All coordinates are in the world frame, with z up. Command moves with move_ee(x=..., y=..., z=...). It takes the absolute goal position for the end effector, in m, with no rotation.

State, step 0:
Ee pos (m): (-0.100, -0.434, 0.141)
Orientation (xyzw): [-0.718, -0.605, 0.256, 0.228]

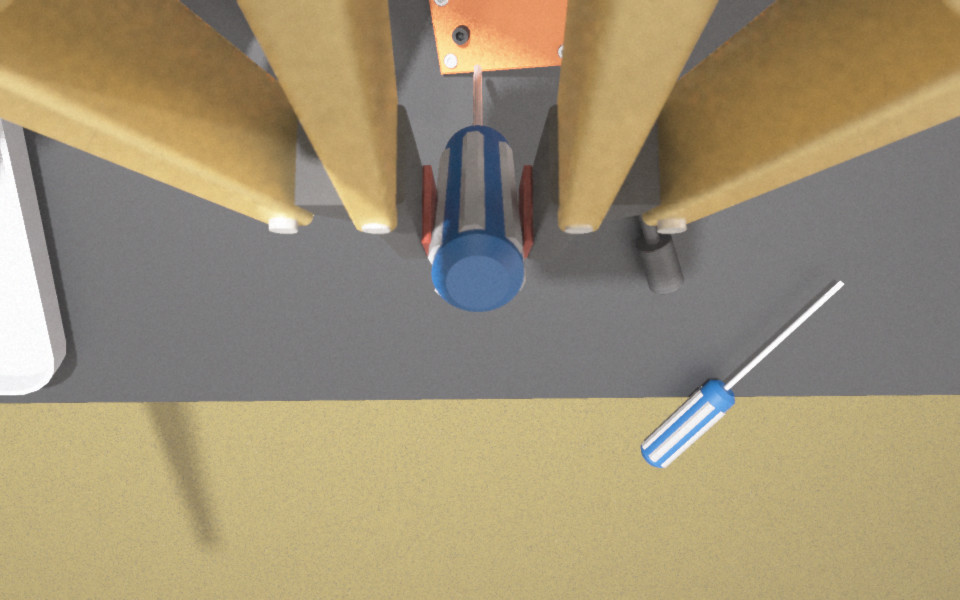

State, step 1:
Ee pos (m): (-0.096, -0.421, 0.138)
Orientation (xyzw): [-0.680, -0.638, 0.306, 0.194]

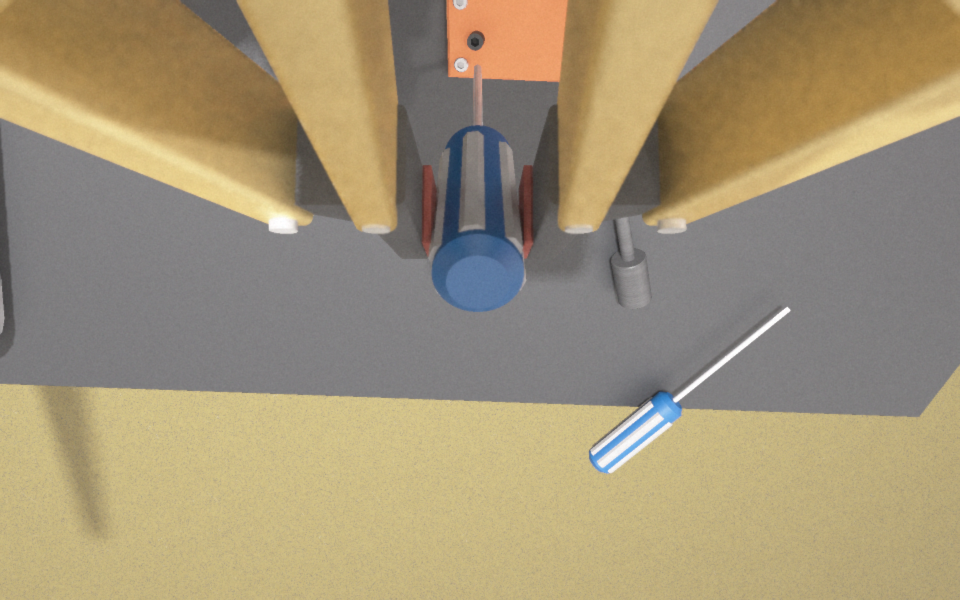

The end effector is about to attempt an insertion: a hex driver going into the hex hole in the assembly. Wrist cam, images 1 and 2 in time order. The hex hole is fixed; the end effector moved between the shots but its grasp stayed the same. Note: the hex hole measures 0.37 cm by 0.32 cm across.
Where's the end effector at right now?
(-0.096, -0.421, 0.138)

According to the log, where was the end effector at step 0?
(-0.100, -0.434, 0.141)
